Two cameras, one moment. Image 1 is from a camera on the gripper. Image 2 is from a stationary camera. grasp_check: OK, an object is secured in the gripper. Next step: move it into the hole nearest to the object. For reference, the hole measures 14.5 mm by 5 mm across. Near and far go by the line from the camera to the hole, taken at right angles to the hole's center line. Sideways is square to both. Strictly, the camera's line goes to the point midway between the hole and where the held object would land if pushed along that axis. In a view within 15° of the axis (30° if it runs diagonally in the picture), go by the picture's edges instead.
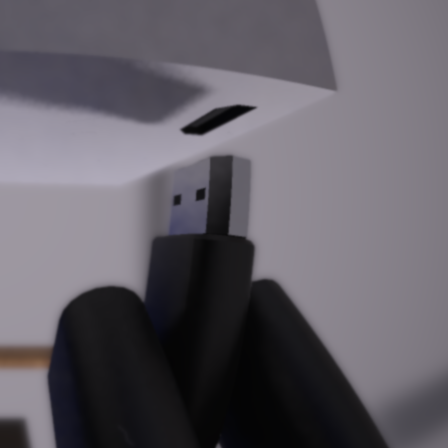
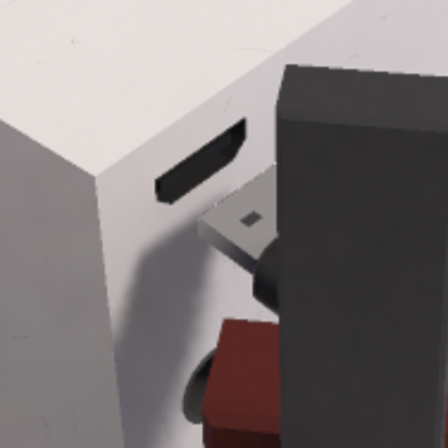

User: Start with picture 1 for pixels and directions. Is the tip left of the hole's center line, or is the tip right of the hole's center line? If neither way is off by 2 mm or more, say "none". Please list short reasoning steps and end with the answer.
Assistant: Tip at [205, 165], hole at [212, 121]
Gap along the axis ≈ 5.9 mm
Pushed straight in, it lands at [202, 120]
Its miss has a component of 9.6 px left
Scale that way ≈ 7.5 px/mm
Offset = 9.6 / 7.5 = 1.3 mm
So: none
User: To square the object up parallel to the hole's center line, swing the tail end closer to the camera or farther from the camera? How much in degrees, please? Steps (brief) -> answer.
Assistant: If it were straight, the object would be seen about 80° from end-on
It's seen about 76° from end-on
Its tail end leans 80 - 76 = 4° closer to the camera, so its tip points farther from the camera
So: farther, 4 degrees
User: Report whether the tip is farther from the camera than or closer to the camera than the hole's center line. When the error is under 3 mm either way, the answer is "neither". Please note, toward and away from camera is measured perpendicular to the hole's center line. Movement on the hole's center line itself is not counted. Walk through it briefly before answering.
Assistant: Picture 1: tip at [205, 165], hole at [212, 121]
Picture 2: tip at [240, 199], hole at [201, 165]
Let g be the gap along the axis, d the offset away from picture 1's camera, and s the offset to the right in picture 1
s ≈ -1.3 mm
In picture 1 it looks 5.4 mm out along the axis: 0.96 g + 0.26 d = 5.4
In picture 2 it looks 1.1 mm across the axis (down is positive): -0.99 d - 0.16 s = 1.1
Solving: g = 5.9 mm, d = -0.9 mm
So: neither
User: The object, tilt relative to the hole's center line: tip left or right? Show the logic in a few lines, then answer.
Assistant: Tip at [205, 165]
20 mm back along its center line: [188, 329]
If it were straight, that would be at [204, 328]
The difference has a component of 15.6 px left
At about 7.88 px/mm, that's 15.6 / 7.88 = 2.0 mm
Its tail end leans asin(2.0 / 20) = 6° that way, so its tip points right
So: right
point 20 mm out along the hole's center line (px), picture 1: [216, 280]
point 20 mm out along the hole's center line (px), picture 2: [338, 244]
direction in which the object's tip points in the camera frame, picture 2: [-0.72, -0.56, 0.40]
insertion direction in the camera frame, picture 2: [-0.73, -0.48, 0.48]
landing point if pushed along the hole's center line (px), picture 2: [201, 176]
